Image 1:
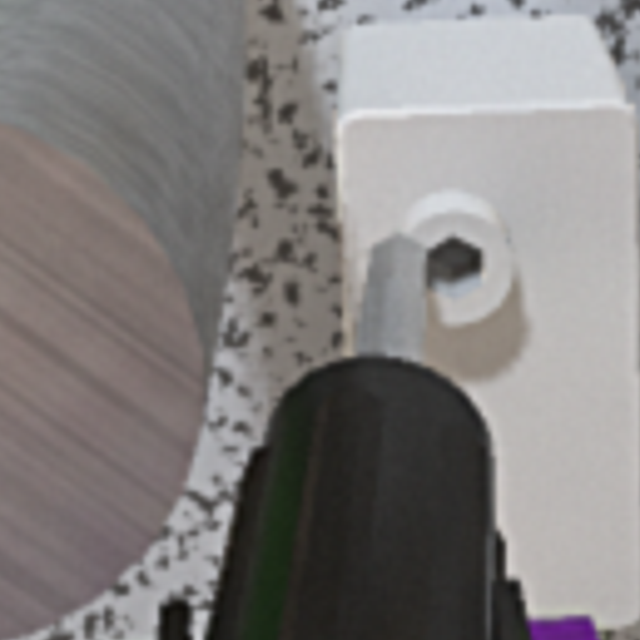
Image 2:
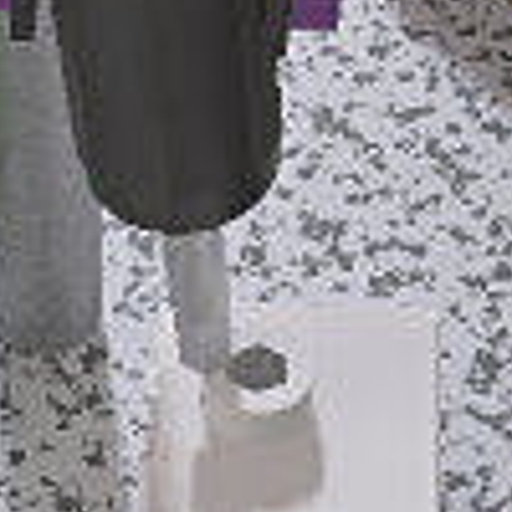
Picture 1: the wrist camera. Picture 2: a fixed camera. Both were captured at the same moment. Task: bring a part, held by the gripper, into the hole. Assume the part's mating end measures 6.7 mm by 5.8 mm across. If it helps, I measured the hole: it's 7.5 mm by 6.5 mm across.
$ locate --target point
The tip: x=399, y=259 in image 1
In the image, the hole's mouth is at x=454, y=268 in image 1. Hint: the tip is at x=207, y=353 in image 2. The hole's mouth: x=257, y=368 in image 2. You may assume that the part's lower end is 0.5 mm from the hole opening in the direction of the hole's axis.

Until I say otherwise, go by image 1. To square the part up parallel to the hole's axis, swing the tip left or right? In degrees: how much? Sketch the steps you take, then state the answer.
Tip at x=399, y=259
50 mm back along its center line: x=365, y=573
If it were straight, that would be at x=411, y=519
The difference has a component of 50.6 px left
At about 12.67 px/mm, that's 50.6 / 12.67 = 4.0 mm
Its back end leans asin(4.0 / 50) = 5° that way, so its tip points right
So: 5° left

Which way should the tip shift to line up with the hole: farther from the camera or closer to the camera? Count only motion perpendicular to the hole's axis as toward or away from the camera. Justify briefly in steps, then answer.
Image 1: tip at x=399, y=259, hole at x=454, y=268
Image 2: tip at x=207, y=353, hole at x=257, y=368
Let g be the gap along the axis, d the offset away from image 1's camera, and s the offset to the right in image 1
s ≈ -5.7 mm
In image 1 it looks -1.5 mm out along the axis: 0.4 g + 0.92 d + 0.03 s = -1.5
In image 2 it looks 1.5 mm out along the axis: 0.65 g - 0.76 d + 0.02 s = 1.5
Solving: g = 0.5 mm, d = -1.7 mm
So: Farther

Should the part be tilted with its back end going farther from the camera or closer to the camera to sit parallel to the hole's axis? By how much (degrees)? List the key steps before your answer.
If it were straight, the part would be seen about 23° from end-on
It's seen about 29° from end-on
Its back end leans 29 - 23 = 6° farther from the camera, so its tip points closer to the camera
So: 6° closer
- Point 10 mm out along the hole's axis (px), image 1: x=459, y=309
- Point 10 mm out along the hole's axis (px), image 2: x=259, y=309
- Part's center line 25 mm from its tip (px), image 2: x=189, y=216
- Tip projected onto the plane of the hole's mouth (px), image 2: x=207, y=356
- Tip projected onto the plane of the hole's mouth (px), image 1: x=399, y=257

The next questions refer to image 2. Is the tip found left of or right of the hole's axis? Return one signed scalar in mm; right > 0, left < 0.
-5.7

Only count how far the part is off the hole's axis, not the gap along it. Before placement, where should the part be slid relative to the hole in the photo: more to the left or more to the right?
It should be slid more to the right.

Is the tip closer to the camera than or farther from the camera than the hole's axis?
Farther
